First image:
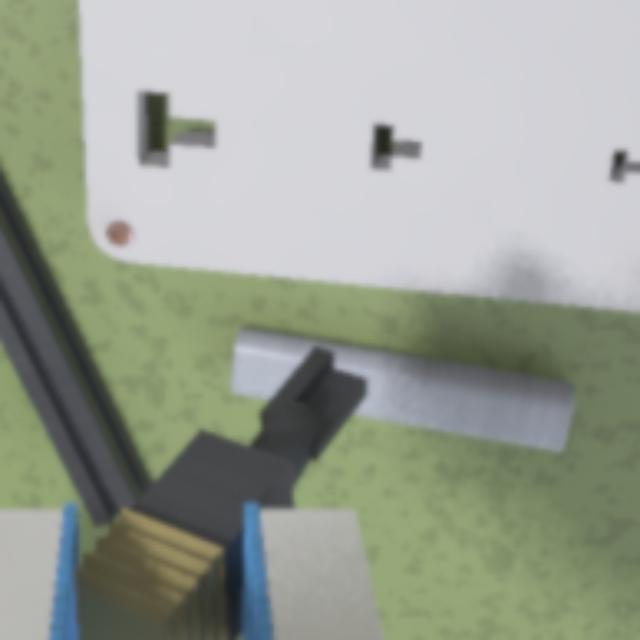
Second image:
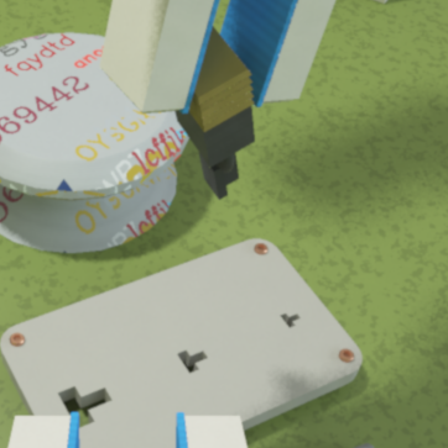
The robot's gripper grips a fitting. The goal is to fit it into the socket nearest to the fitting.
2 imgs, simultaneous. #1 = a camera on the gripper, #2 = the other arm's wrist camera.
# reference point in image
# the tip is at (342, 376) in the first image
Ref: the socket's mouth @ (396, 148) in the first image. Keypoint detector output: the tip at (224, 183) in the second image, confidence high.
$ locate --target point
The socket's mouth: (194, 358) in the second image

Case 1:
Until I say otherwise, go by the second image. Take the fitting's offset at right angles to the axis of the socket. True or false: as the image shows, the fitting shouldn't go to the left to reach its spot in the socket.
True
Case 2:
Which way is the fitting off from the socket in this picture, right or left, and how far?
Left, 1.0 mm
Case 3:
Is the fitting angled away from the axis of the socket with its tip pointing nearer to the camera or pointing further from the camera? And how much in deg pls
18 deg further
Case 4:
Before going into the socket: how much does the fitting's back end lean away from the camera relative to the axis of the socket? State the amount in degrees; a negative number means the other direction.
-18
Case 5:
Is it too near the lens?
No
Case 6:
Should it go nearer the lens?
Yes
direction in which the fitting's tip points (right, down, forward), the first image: [0.53, -0.53, 0.66]
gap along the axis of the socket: 6.97 cm
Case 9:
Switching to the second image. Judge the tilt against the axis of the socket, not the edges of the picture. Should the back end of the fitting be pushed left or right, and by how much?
Right, 10°
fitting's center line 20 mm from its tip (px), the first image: (256, 485)
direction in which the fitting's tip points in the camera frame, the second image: [0.19, 0.38, 0.91]
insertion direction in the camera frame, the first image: [0.22, -0.48, 0.85]
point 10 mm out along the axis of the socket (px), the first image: (390, 174)
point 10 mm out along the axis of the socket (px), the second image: (198, 338)
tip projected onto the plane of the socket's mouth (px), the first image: (396, 140)
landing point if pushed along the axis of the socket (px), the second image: (191, 355)
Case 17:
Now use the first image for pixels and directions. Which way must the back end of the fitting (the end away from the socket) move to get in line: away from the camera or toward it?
Toward it
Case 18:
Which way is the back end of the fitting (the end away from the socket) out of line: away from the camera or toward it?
Away from the camera
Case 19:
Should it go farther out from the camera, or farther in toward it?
Farther out from the camera, 1.4 mm.
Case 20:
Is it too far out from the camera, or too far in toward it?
Too far in toward the camera, 1.4 mm.
